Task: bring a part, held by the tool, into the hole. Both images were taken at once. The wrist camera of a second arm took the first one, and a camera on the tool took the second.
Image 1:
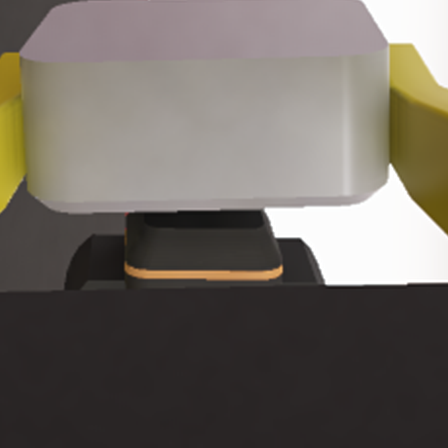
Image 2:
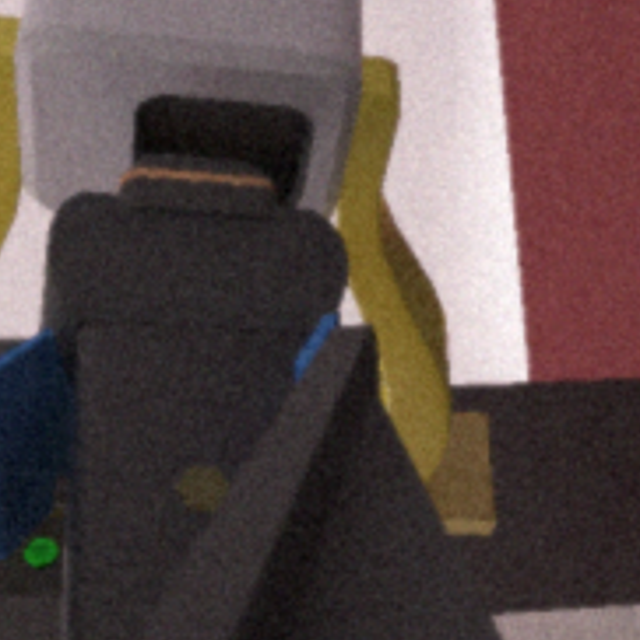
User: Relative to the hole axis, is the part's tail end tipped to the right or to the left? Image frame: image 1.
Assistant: left
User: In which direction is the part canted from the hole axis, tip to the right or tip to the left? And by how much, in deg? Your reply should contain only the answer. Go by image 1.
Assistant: right, 4°
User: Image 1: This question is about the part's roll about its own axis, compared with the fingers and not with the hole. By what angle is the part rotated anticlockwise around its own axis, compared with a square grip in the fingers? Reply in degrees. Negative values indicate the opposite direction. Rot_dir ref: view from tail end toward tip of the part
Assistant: -19
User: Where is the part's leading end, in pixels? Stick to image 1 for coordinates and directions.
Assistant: [202, 206]
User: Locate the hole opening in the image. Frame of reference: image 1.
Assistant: [173, 166]
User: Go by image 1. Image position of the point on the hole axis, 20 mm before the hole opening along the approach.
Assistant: [179, 332]
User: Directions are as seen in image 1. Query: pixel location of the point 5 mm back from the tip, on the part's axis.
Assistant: [200, 249]
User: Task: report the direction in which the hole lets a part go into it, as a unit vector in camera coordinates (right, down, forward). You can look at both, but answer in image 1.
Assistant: [-0.03, -0.98, -0.18]
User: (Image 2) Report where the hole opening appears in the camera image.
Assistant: [221, 157]
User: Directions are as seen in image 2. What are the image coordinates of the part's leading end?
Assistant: [191, 192]
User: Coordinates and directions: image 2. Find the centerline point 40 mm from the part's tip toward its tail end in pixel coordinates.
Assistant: [194, 512]
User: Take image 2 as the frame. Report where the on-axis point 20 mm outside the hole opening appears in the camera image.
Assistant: [212, 300]
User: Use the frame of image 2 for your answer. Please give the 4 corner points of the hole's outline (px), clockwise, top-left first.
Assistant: [143, 97], [309, 114], [292, 211], [139, 198]
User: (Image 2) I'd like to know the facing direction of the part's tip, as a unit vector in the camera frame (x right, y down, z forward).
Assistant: [-0.12, -0.82, 0.56]
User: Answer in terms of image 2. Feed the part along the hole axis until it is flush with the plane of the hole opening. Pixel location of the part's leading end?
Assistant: [193, 163]
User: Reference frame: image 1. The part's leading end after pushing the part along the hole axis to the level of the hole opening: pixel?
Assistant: [201, 170]
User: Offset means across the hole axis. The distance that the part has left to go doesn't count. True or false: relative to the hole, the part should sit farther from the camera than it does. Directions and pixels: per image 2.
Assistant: False
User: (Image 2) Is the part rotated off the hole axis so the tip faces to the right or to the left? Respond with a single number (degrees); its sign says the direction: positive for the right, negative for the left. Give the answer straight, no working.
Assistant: -4
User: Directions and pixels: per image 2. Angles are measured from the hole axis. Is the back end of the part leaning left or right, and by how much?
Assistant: Right, 4°
